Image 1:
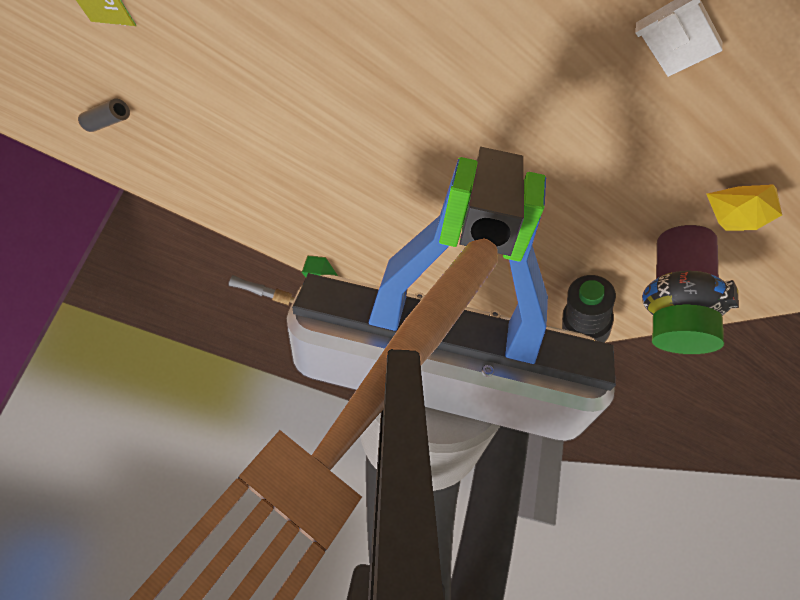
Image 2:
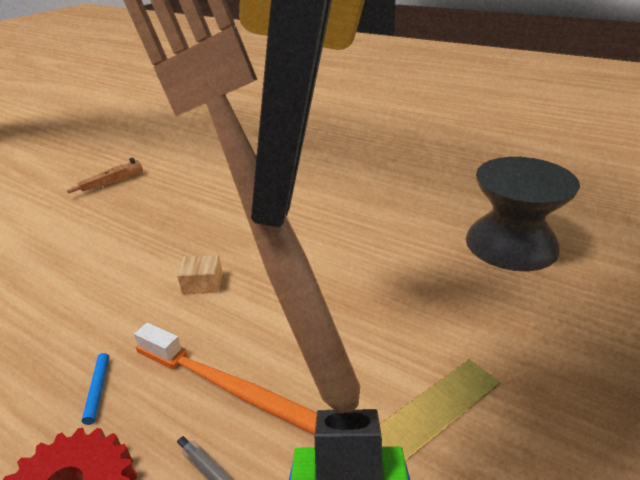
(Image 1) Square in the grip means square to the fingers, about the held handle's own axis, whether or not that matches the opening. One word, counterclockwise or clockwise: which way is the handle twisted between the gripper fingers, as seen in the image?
clockwise
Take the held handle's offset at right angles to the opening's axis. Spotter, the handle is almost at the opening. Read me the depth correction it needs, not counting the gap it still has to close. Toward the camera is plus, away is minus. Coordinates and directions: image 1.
+2 mm
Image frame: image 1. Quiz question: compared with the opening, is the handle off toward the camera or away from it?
Away from it
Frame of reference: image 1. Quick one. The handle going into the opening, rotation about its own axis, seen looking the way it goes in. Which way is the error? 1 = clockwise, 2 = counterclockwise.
1
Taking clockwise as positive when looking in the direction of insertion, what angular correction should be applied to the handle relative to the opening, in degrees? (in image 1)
-16°
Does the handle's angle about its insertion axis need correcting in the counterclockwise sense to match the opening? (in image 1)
Yes.
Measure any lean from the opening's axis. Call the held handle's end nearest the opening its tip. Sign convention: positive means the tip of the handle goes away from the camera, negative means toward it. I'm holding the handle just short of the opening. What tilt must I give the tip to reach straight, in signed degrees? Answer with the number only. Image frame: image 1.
5
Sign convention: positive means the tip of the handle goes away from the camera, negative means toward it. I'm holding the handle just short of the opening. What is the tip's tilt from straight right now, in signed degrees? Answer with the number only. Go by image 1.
-5
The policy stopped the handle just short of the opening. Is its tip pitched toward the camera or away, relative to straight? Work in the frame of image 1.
Its tip is pitched toward the camera.
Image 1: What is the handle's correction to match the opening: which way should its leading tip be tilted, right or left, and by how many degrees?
Left, 20 degrees
